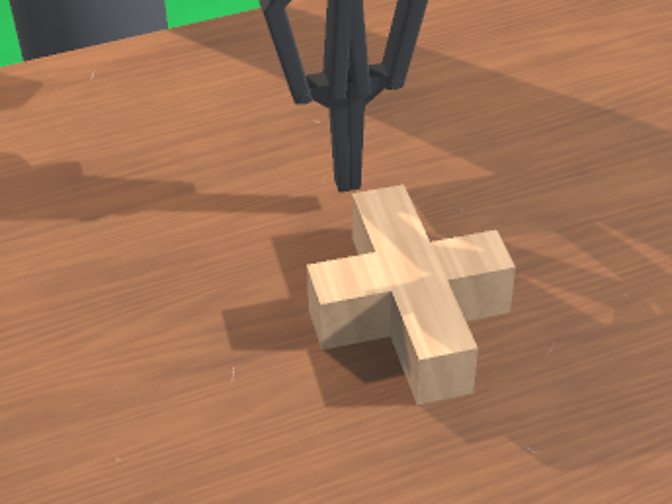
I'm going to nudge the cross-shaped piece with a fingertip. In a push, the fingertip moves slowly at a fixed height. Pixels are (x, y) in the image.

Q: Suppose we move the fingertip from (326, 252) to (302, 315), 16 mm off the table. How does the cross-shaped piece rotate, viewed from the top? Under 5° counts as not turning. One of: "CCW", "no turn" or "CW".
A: CCW

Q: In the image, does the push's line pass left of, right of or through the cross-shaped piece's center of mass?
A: Left of it

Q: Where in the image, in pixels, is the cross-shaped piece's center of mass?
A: (410, 289)

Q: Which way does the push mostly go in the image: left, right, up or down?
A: down
